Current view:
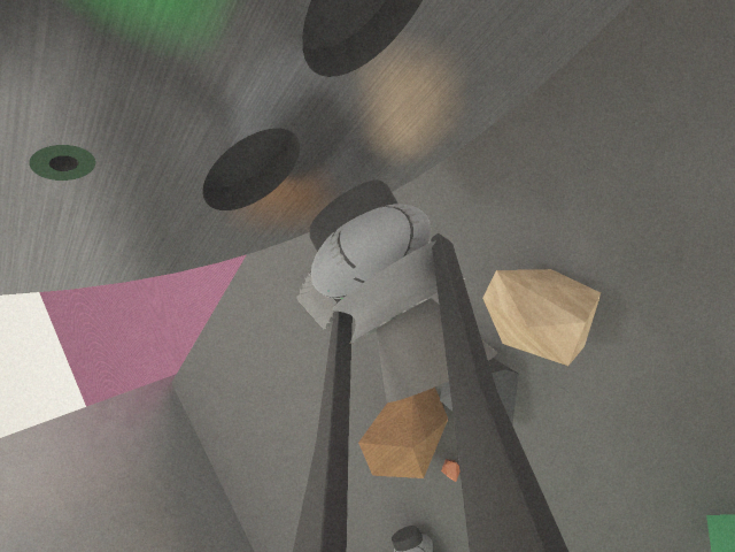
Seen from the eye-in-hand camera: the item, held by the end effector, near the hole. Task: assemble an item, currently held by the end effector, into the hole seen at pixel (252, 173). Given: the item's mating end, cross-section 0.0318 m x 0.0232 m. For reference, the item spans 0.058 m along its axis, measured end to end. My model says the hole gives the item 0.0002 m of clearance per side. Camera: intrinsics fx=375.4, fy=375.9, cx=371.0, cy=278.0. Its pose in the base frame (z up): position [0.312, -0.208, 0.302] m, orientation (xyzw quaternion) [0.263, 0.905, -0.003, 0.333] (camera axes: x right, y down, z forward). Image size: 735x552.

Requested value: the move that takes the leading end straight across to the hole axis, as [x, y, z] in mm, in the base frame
[-0.9, 0.0, 29.3]

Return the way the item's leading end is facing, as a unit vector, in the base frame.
[-0.02, -1.00, 0.01]

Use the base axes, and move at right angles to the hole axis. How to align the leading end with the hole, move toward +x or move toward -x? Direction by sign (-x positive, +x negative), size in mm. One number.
+0.9

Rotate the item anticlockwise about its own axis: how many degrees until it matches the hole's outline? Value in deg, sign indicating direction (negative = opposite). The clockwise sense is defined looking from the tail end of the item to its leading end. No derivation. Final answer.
0

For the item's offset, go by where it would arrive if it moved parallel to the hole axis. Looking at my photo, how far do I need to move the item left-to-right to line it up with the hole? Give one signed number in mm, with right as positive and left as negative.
-18.5 mm

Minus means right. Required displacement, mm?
18.5 mm

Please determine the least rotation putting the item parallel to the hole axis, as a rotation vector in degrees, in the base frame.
[0, 0, 1]

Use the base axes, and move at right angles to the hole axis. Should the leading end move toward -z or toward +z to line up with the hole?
+z

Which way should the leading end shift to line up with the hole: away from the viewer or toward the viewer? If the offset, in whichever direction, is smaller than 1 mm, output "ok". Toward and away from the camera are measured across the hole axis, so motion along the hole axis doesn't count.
Toward

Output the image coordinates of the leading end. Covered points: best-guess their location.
[346, 209]

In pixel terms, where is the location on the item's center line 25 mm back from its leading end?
[383, 279]

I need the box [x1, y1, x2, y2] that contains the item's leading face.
[309, 180, 383, 235]

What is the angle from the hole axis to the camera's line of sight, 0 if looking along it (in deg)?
58

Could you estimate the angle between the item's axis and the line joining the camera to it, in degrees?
70

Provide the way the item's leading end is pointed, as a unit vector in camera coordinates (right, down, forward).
[-0.47, -0.87, 0.17]

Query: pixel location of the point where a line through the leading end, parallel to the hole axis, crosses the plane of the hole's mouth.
[329, 179]

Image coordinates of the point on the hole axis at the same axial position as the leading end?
[271, 210]
